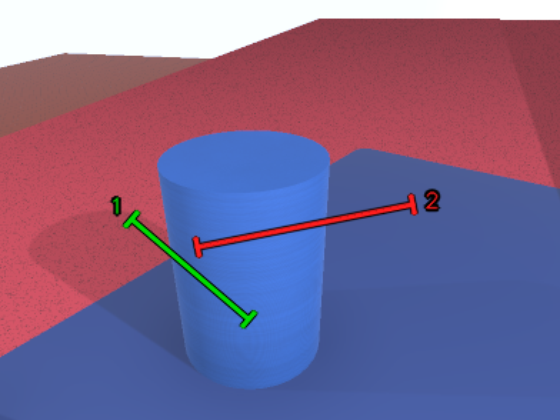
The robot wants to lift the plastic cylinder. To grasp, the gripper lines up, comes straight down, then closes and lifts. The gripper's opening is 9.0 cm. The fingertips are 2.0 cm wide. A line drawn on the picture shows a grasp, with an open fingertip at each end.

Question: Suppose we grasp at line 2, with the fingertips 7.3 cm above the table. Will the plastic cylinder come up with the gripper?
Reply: No
